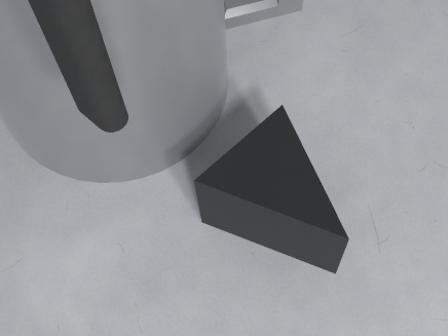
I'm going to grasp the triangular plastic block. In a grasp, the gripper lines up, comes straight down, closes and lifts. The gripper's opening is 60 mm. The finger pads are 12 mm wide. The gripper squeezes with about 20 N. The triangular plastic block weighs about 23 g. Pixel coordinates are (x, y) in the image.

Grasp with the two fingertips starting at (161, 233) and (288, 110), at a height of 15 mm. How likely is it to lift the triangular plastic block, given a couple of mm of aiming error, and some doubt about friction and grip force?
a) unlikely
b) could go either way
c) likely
b
